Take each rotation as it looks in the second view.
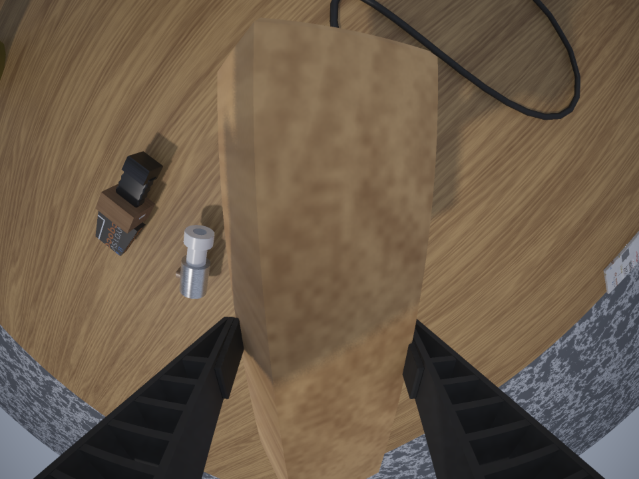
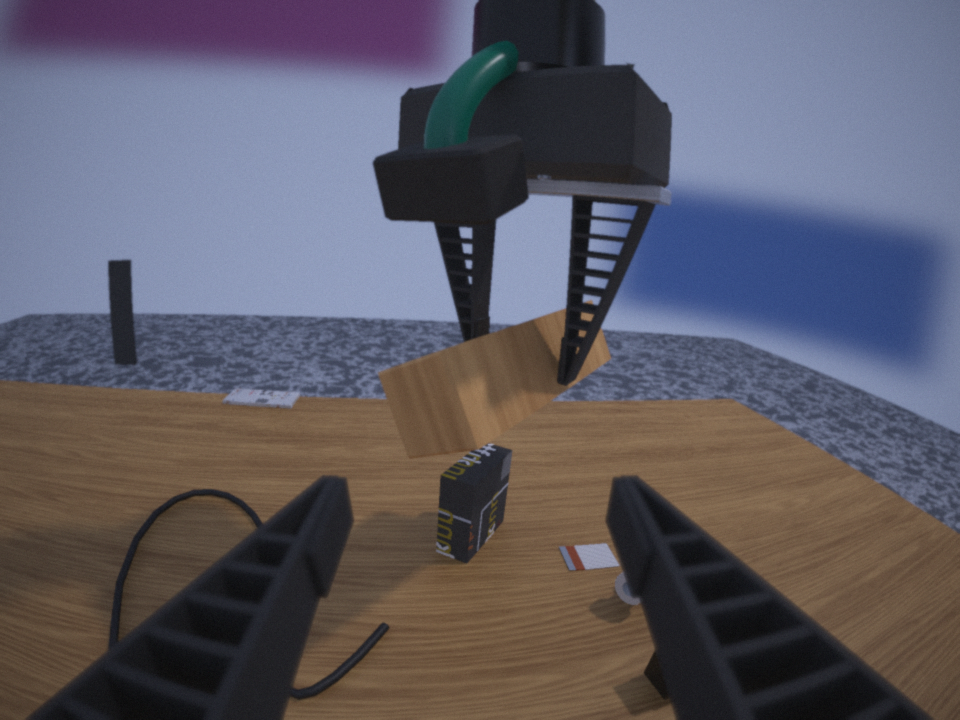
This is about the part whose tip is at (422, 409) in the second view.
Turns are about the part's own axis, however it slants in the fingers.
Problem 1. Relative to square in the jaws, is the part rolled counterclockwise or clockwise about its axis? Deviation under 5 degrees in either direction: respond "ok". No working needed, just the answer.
counterclockwise
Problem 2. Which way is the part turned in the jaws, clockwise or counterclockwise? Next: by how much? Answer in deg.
counterclockwise, 26 degrees
